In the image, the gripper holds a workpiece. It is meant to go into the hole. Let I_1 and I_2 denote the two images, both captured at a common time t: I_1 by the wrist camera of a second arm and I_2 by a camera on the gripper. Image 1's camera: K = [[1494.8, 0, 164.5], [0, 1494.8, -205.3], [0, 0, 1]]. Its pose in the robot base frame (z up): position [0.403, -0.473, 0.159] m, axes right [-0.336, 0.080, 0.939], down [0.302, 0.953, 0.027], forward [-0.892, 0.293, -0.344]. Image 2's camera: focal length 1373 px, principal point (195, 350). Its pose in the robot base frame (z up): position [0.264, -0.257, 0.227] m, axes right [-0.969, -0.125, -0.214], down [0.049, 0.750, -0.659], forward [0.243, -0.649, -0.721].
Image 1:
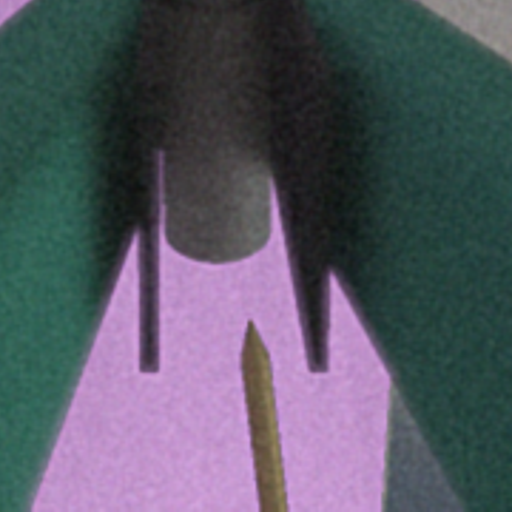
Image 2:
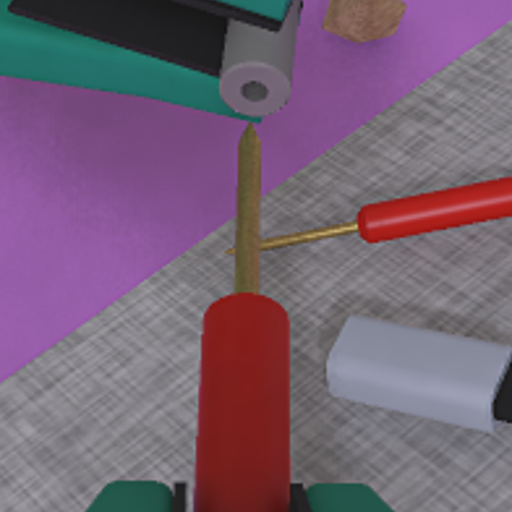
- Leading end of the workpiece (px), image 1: (250, 320)
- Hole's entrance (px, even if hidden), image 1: (217, 234)
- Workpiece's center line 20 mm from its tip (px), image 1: (271, 490)
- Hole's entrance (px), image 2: (254, 91)
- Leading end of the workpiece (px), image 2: (250, 123)
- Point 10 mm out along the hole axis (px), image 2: (247, 145)
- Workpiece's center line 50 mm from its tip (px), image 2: (243, 439)
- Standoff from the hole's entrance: 8.9 mm
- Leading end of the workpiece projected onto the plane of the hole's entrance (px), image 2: (256, 74)
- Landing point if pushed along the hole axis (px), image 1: (249, 234)

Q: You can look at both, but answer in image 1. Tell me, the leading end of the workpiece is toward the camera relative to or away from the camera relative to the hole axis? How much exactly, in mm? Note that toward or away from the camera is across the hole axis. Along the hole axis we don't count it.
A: Toward, 0.1 mm

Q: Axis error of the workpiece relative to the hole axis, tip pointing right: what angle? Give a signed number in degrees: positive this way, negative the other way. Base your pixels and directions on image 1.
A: -5

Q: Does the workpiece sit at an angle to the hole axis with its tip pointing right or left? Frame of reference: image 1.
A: Left

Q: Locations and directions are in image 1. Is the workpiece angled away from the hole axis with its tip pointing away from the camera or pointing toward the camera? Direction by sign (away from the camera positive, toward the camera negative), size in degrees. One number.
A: -4

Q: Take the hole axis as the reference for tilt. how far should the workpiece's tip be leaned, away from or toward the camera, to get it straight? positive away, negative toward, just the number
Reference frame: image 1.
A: +4°

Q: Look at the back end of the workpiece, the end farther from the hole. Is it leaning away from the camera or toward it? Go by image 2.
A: Toward it

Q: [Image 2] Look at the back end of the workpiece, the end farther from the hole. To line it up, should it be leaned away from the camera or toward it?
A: Away
